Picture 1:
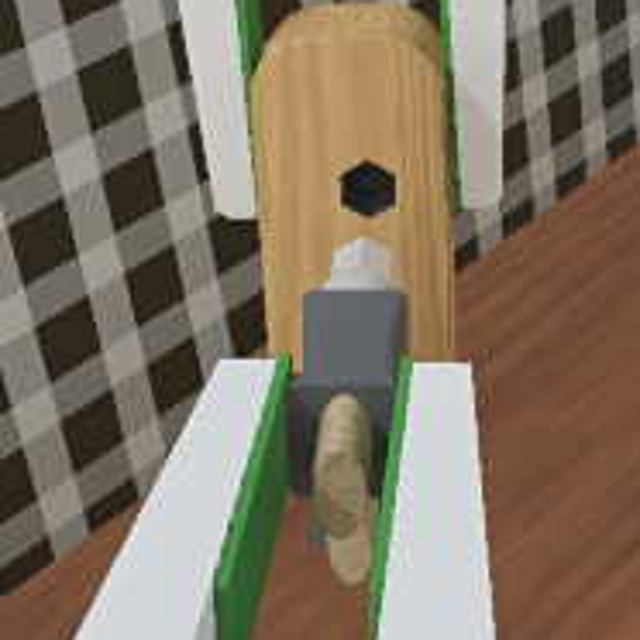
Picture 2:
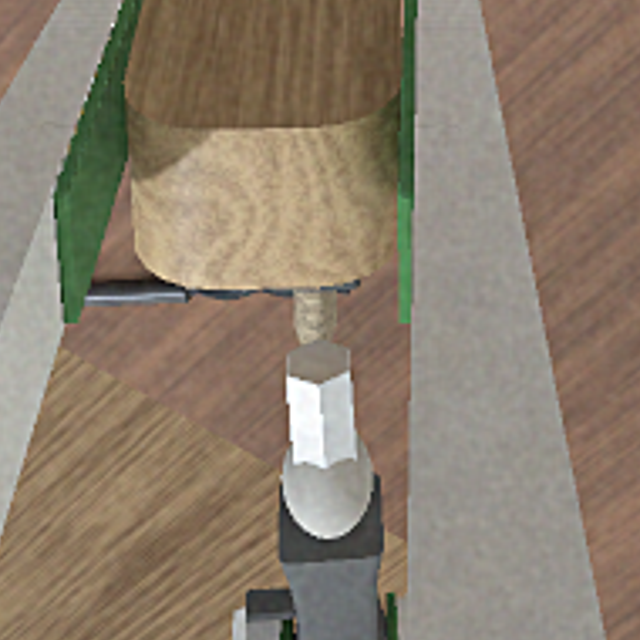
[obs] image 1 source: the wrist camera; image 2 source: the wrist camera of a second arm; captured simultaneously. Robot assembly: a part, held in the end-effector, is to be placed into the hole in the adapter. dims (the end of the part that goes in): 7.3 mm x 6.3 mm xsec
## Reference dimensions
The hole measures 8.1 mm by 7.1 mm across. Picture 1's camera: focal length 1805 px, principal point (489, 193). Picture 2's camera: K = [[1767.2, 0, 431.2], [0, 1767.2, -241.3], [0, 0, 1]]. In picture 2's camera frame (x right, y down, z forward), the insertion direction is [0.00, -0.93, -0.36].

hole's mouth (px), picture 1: (368, 189)
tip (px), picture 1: (363, 264)
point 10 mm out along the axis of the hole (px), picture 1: (361, 218)
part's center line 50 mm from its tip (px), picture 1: (341, 489)
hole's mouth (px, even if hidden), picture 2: (298, 155)
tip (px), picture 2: (318, 361)
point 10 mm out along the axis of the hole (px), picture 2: (301, 242)
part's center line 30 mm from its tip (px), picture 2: (336, 588)
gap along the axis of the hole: 24 mm
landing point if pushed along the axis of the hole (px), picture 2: (312, 155)
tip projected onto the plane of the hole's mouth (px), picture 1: (378, 188)
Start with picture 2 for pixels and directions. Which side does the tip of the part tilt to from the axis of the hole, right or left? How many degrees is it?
left, 2 deg
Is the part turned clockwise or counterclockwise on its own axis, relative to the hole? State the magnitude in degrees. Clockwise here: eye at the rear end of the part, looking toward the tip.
clockwise, 2 deg
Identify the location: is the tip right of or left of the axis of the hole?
right
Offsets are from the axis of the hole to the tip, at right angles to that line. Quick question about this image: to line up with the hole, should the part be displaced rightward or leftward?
It should be displaced leftward.
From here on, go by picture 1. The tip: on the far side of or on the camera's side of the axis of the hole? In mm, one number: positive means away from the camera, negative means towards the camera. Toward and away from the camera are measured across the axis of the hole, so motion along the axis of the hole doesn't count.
0
